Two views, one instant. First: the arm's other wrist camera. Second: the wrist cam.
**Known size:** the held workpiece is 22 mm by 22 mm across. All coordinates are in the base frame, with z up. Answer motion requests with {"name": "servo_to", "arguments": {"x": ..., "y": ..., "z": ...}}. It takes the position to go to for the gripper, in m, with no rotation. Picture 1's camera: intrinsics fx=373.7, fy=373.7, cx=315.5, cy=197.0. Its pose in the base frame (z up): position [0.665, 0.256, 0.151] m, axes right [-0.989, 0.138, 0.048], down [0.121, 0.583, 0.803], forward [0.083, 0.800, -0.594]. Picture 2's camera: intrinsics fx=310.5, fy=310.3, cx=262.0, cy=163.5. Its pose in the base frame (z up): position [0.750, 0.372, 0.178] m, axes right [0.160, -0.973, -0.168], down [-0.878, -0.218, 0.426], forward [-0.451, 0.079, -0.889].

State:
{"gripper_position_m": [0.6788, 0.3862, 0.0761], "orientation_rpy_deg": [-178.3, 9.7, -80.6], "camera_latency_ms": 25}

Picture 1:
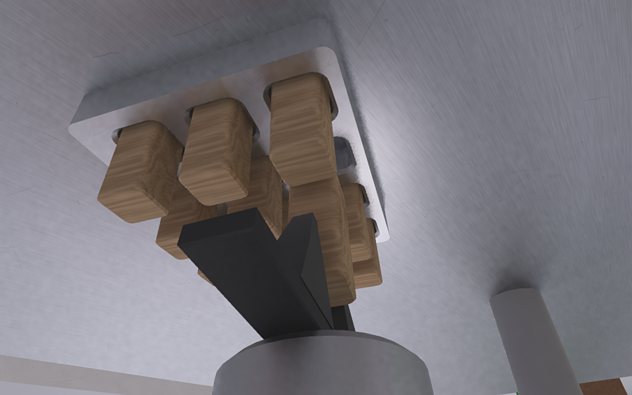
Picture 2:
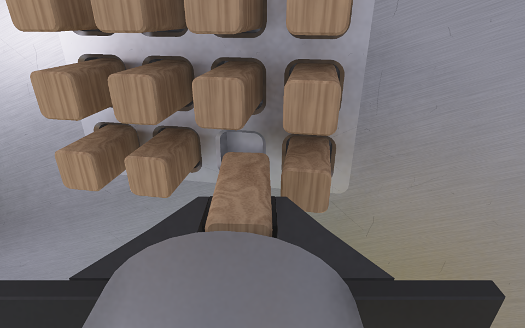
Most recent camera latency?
25 ms

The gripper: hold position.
{"name": "servo_to", "arguments": {"x": 0.6788, "y": 0.3862, "z": 0.0761}}

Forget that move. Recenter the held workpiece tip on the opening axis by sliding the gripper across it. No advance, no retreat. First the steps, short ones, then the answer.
Now at [0.6788, 0.3862, 0.0761]
Move by [-0.0044, 0.0085, 0.0000]
x: 0.6788 - 0.0044 = 0.6744
y: 0.3862 + 0.0085 = 0.3947
z: 0.0761 + 0.0000 = 0.0761
=> {"name": "servo_to", "arguments": {"x": 0.6744, "y": 0.3947, "z": 0.0761}}
